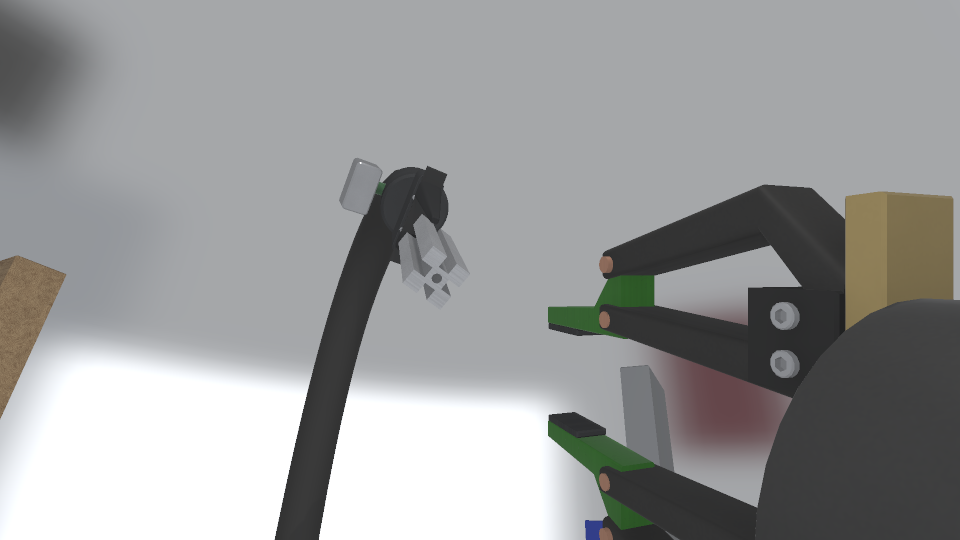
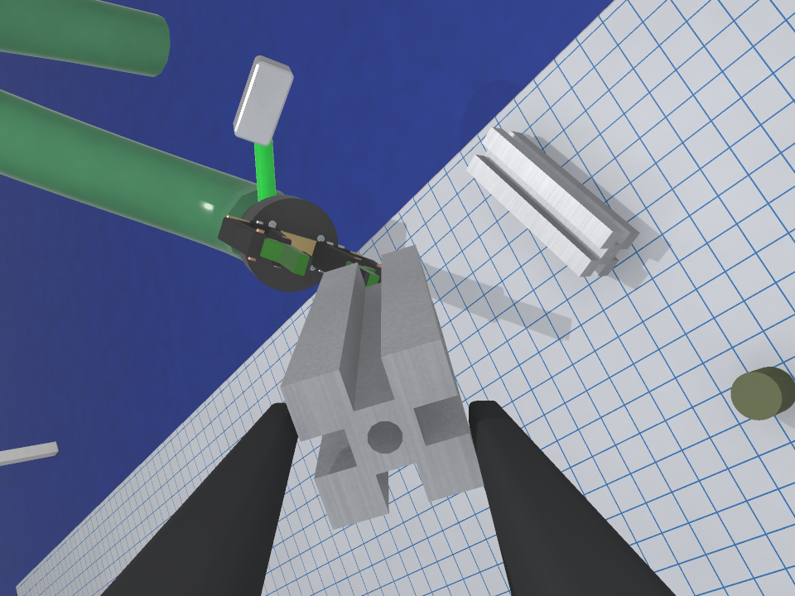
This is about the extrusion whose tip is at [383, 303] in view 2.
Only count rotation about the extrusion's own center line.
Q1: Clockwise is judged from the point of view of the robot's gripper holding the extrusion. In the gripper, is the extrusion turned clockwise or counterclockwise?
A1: Counterclockwise

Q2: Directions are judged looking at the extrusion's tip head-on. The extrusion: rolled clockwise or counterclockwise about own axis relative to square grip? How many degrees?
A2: Clockwise, 17°

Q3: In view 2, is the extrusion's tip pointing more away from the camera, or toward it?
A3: Away

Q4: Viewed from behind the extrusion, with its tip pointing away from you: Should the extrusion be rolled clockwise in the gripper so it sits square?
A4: Yes

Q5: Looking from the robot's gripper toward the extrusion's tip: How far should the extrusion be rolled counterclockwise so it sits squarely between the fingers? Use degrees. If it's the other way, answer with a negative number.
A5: -17
